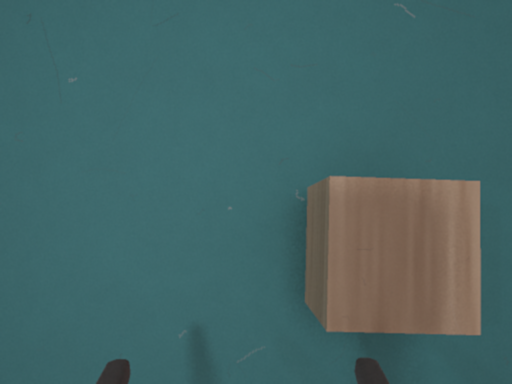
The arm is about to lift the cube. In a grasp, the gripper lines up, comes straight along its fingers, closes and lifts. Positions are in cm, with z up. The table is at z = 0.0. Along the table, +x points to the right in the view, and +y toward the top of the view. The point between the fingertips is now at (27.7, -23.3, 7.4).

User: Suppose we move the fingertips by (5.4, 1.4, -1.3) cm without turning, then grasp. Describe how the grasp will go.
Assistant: The fingers miss it, and close on air.

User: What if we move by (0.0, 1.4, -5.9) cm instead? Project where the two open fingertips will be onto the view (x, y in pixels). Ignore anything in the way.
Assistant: (169, 283) and (317, 282)

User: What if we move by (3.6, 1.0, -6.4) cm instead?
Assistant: (257, 289) and (401, 289)

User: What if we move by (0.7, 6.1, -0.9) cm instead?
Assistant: (165, 144) and (368, 145)

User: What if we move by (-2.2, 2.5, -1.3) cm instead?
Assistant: (67, 267) and (269, 267)

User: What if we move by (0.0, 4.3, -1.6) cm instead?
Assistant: (146, 207) and (339, 207)
